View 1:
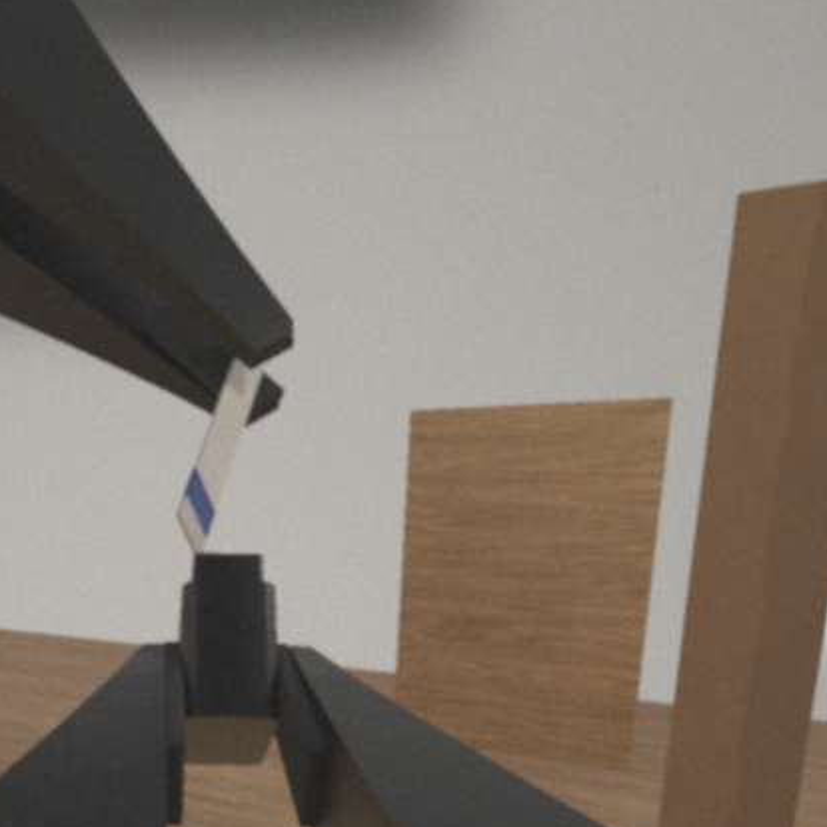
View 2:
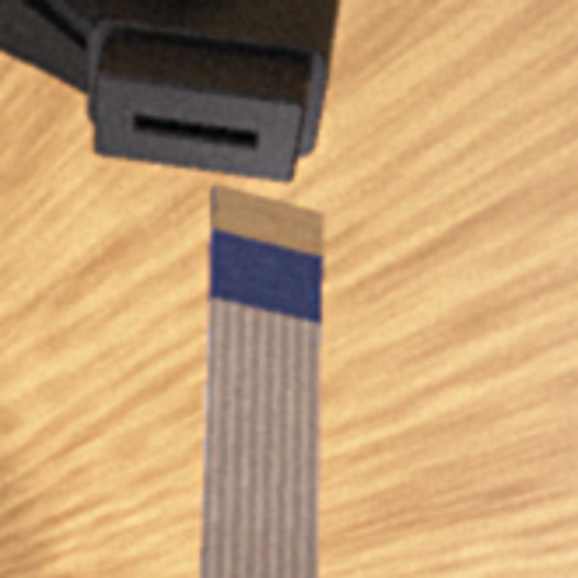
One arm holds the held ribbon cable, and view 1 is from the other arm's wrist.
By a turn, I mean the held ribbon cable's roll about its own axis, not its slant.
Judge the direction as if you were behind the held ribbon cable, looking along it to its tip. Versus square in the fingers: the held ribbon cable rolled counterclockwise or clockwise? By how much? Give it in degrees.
clockwise, 23 degrees
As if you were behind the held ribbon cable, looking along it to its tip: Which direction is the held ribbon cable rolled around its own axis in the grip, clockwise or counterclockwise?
clockwise
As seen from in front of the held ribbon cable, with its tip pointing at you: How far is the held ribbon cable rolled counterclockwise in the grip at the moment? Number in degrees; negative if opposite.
23
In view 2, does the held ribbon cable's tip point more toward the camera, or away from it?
away
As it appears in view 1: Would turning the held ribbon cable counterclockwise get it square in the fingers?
no
